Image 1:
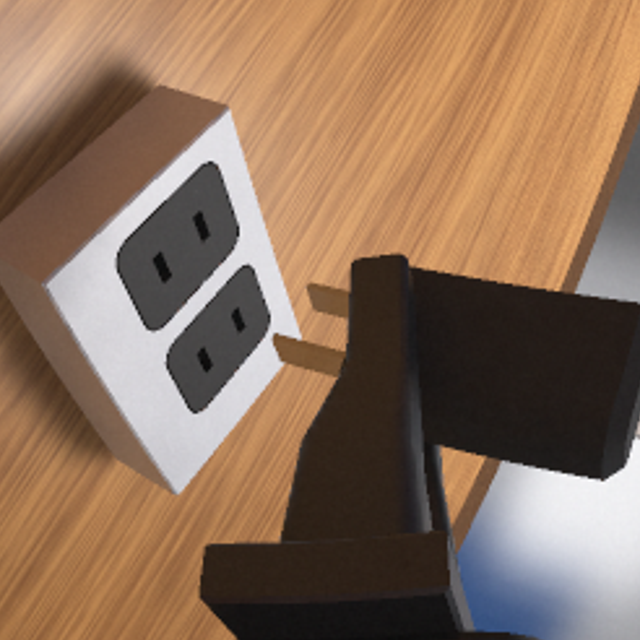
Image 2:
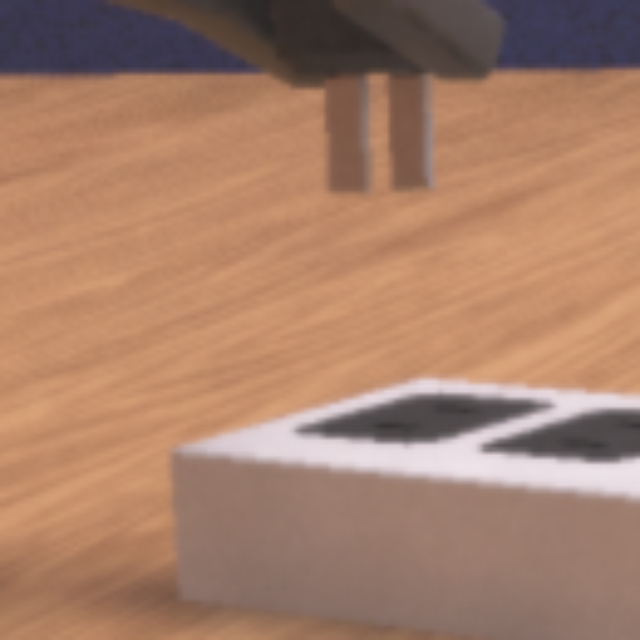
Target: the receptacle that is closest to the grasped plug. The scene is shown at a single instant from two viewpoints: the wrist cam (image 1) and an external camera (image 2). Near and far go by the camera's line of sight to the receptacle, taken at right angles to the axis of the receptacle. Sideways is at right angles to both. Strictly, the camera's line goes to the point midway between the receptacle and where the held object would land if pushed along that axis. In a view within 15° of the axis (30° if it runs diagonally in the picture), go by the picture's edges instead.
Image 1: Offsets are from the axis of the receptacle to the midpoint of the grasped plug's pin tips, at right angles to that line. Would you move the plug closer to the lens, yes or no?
No

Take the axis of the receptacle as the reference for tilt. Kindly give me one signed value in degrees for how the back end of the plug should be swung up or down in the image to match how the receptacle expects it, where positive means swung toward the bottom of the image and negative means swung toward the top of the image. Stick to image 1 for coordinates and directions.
+7°

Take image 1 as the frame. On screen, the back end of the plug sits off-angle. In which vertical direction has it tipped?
Up

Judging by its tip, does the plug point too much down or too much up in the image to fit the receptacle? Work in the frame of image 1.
down

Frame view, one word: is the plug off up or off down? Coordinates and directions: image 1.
down

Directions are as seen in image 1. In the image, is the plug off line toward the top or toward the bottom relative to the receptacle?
Toward the bottom

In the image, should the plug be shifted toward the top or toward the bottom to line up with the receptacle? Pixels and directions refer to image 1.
Toward the top
